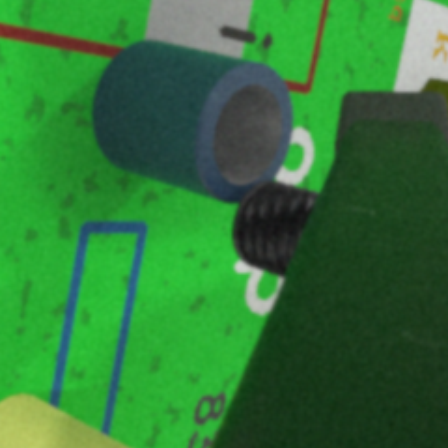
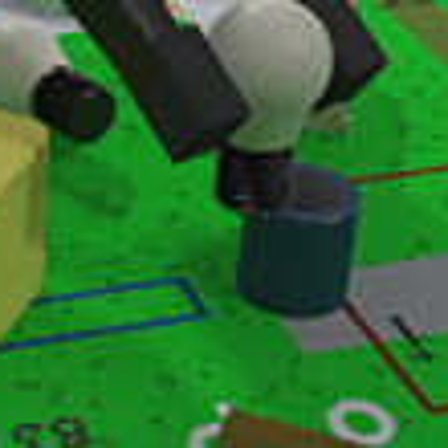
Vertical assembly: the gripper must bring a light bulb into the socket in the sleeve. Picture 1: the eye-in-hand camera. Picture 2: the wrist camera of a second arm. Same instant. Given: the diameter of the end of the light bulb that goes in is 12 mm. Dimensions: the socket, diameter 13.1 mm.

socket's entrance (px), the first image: (249, 134)
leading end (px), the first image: (260, 222)
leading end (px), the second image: (249, 198)
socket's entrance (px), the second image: (303, 190)
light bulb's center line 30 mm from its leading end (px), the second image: (269, 28)
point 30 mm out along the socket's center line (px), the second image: (324, 26)
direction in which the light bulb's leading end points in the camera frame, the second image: [0.00, 0.89, 0.46]
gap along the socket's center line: 2.2 mm
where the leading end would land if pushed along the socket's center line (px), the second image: (248, 210)
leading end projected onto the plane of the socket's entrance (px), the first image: (248, 218)
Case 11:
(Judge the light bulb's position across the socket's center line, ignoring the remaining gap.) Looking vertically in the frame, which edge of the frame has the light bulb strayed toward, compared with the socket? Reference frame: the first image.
The bottom edge
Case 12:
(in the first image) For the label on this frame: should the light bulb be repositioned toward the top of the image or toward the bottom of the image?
Top
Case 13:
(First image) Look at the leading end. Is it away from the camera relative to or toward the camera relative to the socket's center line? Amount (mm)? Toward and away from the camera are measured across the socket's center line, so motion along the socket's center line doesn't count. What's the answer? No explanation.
away, 4.8 mm
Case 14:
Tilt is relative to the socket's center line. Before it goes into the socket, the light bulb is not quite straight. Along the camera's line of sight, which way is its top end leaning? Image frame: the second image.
Away from the camera
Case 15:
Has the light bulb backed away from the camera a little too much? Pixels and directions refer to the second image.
No
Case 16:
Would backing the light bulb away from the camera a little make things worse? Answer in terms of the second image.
No
